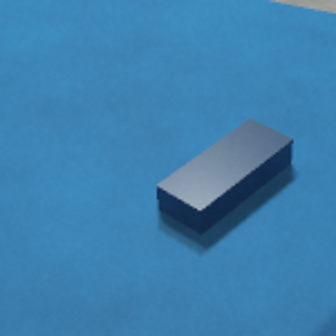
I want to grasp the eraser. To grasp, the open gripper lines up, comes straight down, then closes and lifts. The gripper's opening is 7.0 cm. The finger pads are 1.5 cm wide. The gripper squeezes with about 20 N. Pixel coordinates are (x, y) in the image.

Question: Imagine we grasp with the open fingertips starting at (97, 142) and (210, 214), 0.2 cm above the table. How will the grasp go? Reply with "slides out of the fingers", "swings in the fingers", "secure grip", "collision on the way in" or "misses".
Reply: collision on the way in
